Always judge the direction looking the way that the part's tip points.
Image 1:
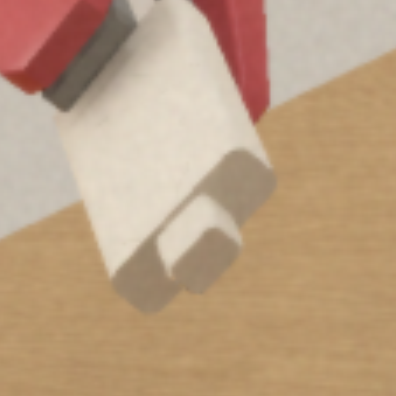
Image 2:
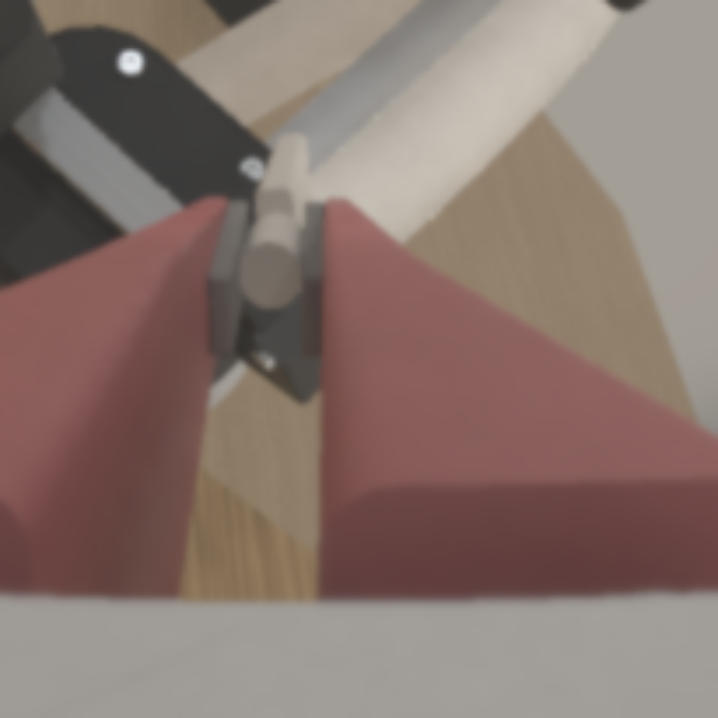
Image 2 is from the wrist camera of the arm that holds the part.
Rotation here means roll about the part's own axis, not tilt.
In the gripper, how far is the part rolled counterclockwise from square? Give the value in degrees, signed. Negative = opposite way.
4.9
